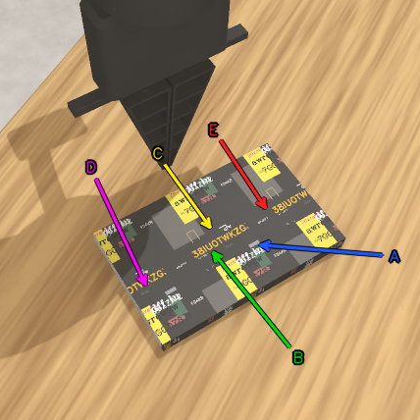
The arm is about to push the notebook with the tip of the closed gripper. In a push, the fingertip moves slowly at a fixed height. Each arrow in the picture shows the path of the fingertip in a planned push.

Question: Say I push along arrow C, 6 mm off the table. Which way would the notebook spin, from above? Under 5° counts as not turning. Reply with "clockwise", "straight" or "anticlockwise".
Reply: straight
